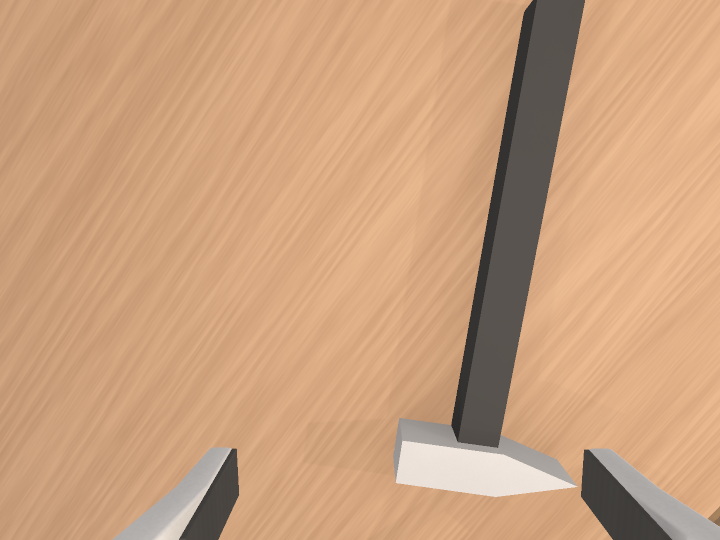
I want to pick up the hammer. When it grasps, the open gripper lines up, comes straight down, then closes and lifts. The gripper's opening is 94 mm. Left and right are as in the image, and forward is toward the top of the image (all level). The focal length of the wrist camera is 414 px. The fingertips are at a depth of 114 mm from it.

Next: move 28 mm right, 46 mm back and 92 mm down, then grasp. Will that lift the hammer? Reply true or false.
true

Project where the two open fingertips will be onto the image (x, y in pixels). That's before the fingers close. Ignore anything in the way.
(352, 443) and (538, 444)

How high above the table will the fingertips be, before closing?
14 mm
